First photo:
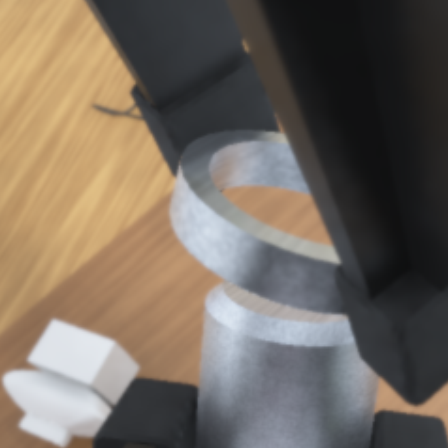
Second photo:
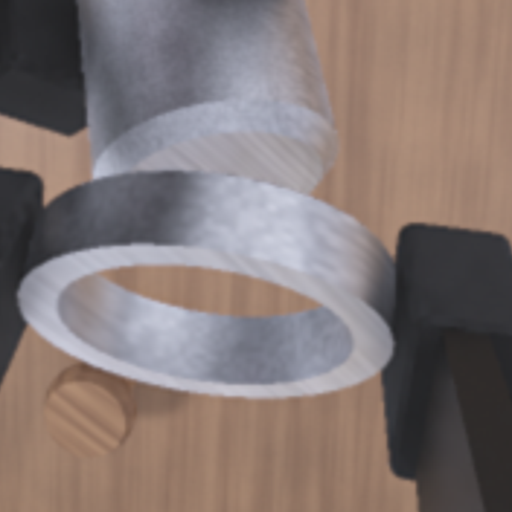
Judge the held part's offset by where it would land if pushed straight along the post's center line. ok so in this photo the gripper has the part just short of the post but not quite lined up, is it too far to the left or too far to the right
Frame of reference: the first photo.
too far to the left

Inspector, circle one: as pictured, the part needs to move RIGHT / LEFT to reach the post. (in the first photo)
Right

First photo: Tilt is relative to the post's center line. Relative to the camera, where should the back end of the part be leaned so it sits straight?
Away from the camera

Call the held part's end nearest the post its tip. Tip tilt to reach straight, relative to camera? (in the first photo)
11.9° toward the camera.

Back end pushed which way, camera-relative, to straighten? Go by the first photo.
Away from the camera.

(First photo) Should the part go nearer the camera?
No

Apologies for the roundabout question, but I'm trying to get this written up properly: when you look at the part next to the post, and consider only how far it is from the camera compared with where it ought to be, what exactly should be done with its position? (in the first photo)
Move it farther from the camera

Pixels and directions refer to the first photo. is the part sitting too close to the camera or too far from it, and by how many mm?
too close to the camera, 3.3 mm

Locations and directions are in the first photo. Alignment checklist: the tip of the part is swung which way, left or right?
left

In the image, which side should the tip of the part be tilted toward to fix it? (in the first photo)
Right

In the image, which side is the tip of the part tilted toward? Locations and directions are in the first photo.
Left
